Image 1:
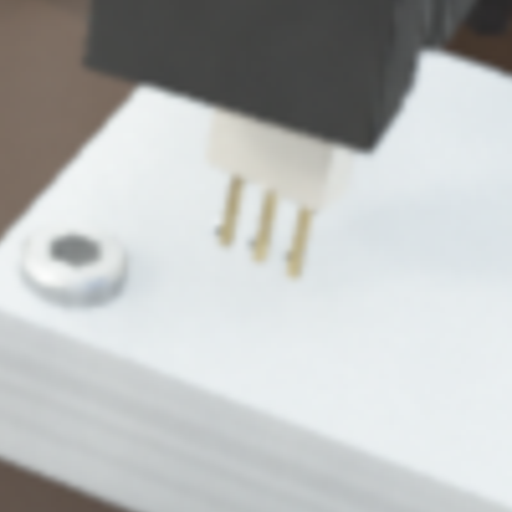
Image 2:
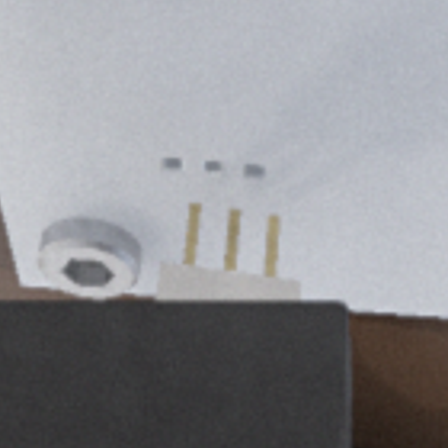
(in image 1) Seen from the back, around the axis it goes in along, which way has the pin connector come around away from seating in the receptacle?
Clockwise
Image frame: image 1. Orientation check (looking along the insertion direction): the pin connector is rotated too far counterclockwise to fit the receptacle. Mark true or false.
False
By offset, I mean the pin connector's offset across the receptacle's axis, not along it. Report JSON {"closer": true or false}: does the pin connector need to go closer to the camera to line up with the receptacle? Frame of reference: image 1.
{"closer": false}
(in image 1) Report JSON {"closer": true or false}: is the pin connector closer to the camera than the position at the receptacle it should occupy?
{"closer": true}
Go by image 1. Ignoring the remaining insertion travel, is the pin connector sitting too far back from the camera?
No.
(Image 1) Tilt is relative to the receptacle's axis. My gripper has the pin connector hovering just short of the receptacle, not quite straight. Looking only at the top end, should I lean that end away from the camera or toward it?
Toward the camera.
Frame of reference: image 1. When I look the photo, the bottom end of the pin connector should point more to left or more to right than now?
right
